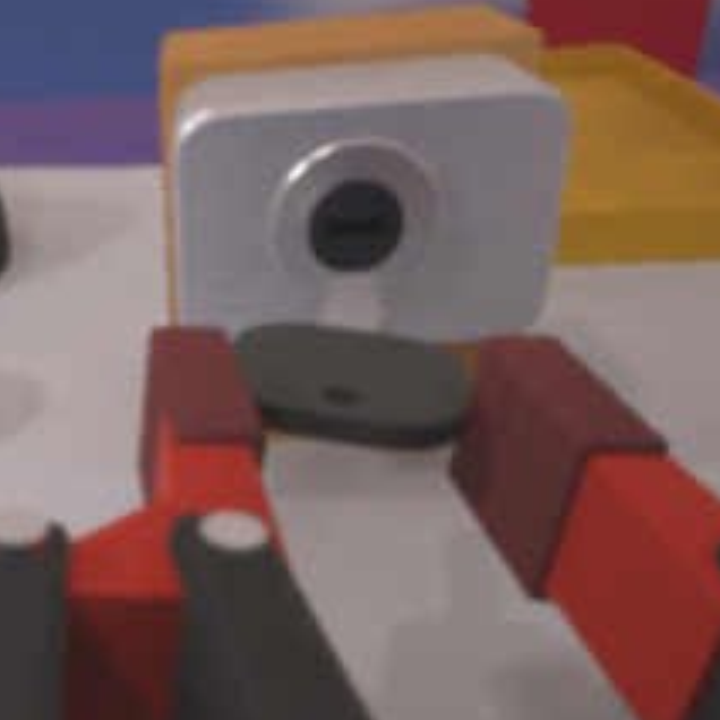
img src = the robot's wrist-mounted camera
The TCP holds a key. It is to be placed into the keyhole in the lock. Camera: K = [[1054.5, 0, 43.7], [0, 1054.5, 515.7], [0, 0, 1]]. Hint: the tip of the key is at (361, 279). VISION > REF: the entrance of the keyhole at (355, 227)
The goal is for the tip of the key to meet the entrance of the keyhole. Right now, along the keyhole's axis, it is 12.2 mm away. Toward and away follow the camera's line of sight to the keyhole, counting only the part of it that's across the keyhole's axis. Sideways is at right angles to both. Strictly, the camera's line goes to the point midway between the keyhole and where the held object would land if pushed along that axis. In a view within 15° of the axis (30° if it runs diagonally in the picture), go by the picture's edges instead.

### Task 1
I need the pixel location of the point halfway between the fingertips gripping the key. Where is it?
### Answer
(340, 405)
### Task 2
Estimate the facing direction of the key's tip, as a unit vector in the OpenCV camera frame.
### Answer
[0.30, -0.48, 0.82]
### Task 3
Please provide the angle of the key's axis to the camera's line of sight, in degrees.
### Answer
17.0
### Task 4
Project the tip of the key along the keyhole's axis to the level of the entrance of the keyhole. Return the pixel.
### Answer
(350, 252)
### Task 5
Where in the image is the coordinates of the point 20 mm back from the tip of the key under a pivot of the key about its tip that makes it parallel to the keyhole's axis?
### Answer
(383, 333)
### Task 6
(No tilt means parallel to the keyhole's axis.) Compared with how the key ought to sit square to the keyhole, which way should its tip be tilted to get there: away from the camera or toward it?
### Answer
Toward it
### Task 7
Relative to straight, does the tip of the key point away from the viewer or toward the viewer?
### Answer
away
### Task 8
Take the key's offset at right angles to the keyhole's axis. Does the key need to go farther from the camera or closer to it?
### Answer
Closer to the camera, by 3.2 mm.
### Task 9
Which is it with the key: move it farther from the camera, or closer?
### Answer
Move it closer to the camera, 3.2 mm.
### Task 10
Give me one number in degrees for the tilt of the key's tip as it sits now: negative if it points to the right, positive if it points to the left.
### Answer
-8.7°
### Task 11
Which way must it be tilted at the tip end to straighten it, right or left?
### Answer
left
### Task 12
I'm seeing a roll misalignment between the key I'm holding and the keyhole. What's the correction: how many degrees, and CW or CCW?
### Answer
7.4° CCW
